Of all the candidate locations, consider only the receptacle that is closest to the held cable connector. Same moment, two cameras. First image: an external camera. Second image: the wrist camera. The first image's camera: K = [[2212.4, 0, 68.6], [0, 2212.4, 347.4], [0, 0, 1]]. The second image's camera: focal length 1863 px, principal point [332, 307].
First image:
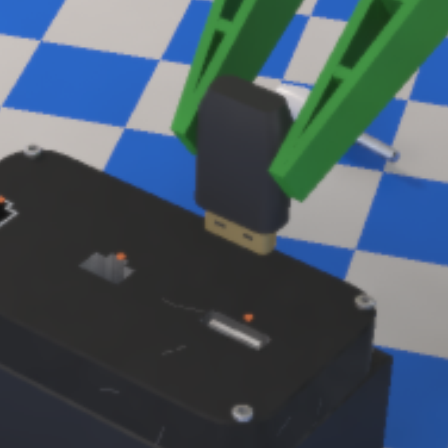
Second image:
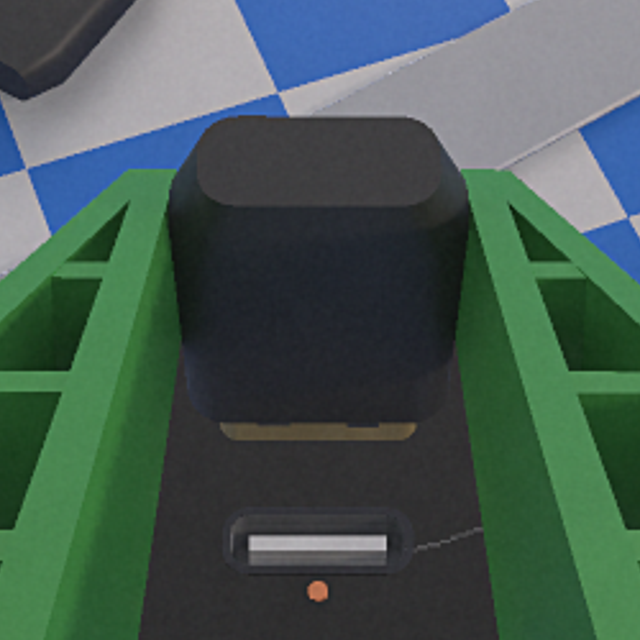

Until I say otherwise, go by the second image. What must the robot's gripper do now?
It's lined up and straight, so push it straight in.
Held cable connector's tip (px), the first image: [240, 236]
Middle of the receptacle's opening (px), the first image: [235, 329]
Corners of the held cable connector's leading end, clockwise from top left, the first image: [201, 228], [215, 217], [278, 245], [265, 257]
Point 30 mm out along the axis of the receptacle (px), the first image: [240, 227]
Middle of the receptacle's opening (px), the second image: [317, 540]
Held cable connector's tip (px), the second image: [318, 414]
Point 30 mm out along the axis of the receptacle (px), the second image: [318, 401]
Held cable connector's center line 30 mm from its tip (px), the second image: [318, 229]
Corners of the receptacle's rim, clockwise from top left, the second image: [231, 514], [404, 514], [405, 566], [230, 566]
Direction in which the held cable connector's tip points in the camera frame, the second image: [-0.01, 0.52, 0.86]
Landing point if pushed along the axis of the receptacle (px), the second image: [317, 540]
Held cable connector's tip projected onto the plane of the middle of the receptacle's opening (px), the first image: [235, 330]
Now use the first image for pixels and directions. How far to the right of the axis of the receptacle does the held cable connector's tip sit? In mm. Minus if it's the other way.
0.0
